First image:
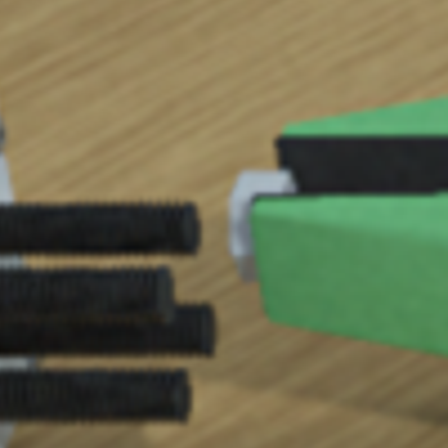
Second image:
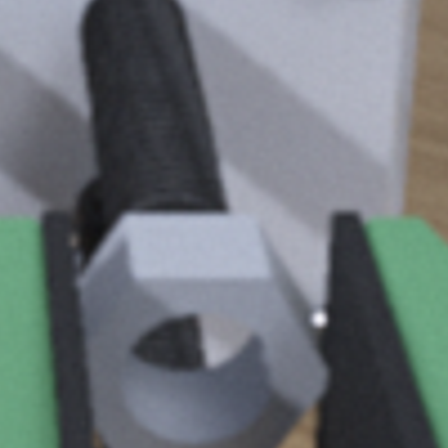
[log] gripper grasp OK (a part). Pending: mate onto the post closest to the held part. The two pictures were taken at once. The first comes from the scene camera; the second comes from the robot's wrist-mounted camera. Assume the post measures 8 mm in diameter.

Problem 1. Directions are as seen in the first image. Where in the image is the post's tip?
(194, 229)
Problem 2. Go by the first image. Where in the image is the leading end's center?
(241, 227)
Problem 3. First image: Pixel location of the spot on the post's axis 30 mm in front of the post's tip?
(411, 228)
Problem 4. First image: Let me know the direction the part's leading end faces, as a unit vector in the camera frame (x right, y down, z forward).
[-0.99, -0.02, 0.12]
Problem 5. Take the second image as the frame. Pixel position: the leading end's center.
(185, 309)
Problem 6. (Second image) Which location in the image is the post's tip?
(173, 252)
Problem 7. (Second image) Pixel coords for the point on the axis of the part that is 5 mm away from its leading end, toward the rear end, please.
(194, 359)
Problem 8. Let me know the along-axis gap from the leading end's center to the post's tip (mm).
6
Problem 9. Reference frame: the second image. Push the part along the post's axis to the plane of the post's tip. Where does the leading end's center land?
(174, 249)
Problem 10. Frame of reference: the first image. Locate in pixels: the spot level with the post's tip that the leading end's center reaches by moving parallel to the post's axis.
(194, 228)
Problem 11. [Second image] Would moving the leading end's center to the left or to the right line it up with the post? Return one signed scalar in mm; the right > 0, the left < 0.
0
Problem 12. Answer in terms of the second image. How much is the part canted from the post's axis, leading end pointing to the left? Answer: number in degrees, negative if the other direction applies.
0
